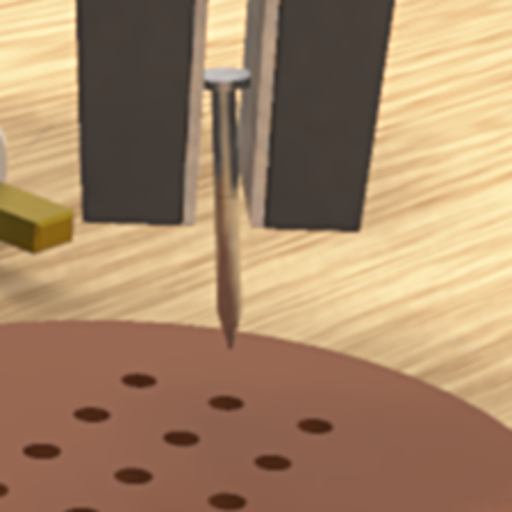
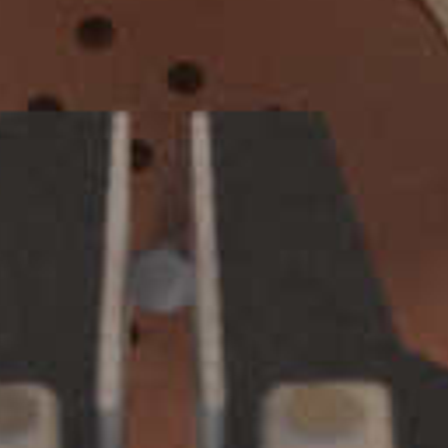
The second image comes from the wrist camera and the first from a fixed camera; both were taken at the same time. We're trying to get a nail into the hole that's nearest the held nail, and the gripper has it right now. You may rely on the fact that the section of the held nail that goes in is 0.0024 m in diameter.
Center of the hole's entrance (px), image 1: [226, 403]
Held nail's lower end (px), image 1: [230, 348]
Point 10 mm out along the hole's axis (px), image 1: [232, 307]
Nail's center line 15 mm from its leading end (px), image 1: [226, 196]
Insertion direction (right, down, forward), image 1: [-0.08, 0.92, 0.39]
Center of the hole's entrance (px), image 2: [185, 79]
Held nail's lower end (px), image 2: [185, 136]
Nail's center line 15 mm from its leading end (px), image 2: [172, 211]
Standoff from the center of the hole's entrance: 6.8 mm
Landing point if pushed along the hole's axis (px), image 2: [184, 101]
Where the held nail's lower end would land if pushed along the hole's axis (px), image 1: [226, 413]

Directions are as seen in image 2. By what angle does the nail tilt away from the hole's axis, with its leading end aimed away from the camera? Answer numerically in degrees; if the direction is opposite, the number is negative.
5

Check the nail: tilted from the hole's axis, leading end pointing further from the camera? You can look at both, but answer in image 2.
Yes

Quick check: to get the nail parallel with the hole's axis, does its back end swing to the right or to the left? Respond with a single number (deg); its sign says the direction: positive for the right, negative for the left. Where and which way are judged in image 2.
4

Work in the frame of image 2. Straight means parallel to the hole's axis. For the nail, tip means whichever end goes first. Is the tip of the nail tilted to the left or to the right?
The tip is tilted to the right.

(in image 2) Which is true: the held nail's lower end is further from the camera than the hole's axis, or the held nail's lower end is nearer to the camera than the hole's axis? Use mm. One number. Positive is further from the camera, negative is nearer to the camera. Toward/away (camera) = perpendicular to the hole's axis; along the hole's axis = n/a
2.4

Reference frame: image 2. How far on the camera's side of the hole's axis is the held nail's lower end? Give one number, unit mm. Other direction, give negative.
-2.4

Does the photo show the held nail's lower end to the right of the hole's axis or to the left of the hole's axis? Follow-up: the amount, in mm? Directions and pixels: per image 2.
Left, 0.2 mm

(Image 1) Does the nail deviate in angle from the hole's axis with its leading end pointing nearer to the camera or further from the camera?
Nearer

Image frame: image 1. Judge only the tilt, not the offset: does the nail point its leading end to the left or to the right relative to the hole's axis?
Right
